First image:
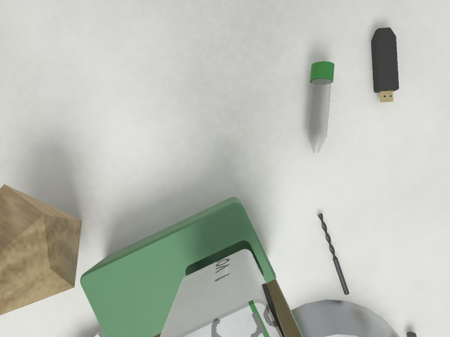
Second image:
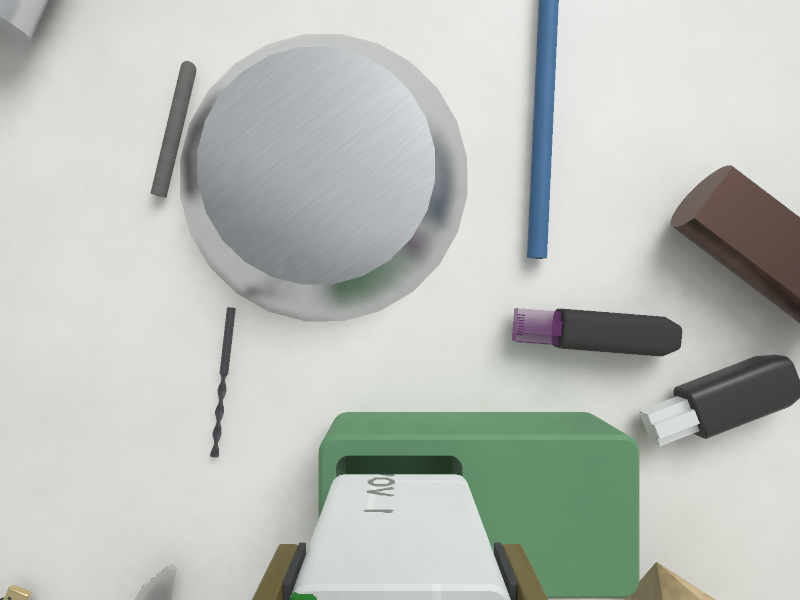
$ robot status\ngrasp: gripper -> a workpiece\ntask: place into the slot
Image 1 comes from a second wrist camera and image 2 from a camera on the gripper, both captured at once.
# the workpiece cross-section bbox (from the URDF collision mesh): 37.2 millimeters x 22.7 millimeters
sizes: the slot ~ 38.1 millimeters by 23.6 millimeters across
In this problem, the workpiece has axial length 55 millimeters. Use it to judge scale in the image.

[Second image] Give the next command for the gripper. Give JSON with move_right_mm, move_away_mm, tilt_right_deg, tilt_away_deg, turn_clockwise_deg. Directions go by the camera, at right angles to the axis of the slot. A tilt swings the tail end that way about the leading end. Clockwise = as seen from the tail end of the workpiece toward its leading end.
{"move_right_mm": -0.2, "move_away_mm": -0.1, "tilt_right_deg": 0, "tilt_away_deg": 0, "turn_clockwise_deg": 0}

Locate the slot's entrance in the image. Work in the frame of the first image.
[224, 273]

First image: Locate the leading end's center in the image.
[223, 283]

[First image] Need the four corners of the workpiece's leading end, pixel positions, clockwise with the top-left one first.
[181, 279], [247, 248], [266, 287], [199, 319]

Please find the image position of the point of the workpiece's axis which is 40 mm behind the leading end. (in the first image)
[223, 329]

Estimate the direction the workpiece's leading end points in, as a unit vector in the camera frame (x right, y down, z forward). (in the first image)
[0.00, 0.00, 1.00]

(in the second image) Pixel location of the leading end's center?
[399, 515]

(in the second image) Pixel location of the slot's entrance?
[399, 494]

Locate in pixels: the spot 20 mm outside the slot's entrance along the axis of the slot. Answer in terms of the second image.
[399, 523]

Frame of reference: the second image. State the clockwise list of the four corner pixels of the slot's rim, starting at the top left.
[335, 455], [462, 455], [462, 533], [335, 533]

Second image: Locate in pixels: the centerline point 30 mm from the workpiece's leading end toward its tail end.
[399, 573]

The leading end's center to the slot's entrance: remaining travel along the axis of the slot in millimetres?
14.4 mm

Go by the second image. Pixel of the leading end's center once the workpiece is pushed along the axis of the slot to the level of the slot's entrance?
[399, 495]

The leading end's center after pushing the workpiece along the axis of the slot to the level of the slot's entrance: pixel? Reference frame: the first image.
[223, 272]

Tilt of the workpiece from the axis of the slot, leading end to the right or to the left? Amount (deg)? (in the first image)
0 degrees
